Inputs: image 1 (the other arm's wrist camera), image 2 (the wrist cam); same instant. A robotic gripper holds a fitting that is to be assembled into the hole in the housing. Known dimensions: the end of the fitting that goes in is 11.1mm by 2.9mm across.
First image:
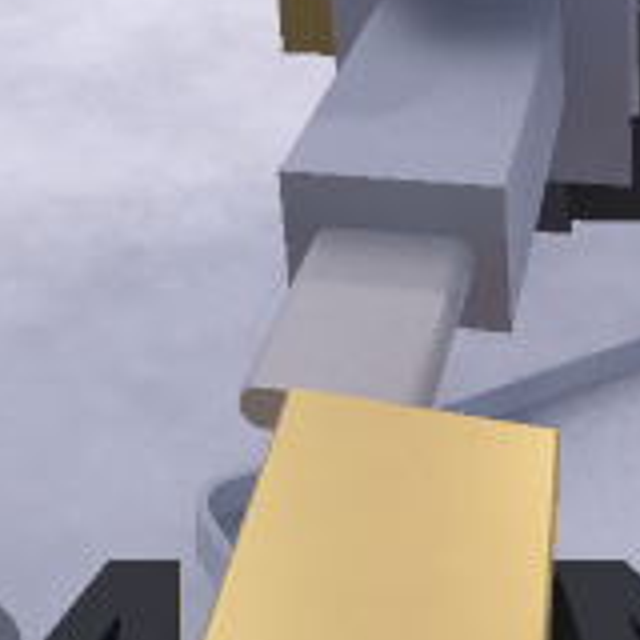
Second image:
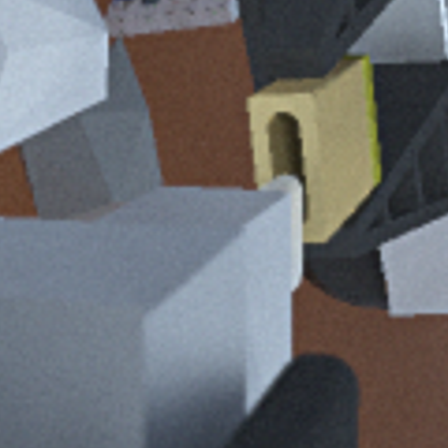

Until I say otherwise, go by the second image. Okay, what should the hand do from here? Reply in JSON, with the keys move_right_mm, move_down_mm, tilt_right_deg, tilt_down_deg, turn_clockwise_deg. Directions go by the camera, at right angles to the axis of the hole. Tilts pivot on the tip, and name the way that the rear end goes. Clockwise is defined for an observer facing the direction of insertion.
{"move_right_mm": -0.4, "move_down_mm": -5.4, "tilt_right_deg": -1, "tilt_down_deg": 4, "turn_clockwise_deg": -5}

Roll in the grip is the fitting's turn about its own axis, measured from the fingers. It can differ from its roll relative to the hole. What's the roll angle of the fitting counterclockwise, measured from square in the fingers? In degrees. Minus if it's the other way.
+1
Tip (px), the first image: (327, 416)
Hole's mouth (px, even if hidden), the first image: (419, 459)
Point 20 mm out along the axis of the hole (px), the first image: (457, 261)
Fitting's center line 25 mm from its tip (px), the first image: (414, 197)
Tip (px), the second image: (287, 231)
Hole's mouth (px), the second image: (288, 169)
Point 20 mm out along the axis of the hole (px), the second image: (215, 231)
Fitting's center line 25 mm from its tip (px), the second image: (193, 307)
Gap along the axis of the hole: 2 mm
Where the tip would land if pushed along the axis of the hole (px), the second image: (294, 224)
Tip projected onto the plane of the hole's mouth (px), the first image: (320, 441)
